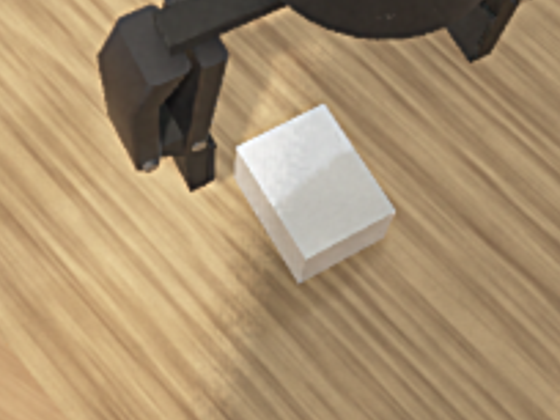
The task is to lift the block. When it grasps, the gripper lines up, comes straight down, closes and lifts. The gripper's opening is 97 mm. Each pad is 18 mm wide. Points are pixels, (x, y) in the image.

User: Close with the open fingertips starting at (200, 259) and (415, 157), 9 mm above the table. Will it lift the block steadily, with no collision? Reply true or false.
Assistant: true
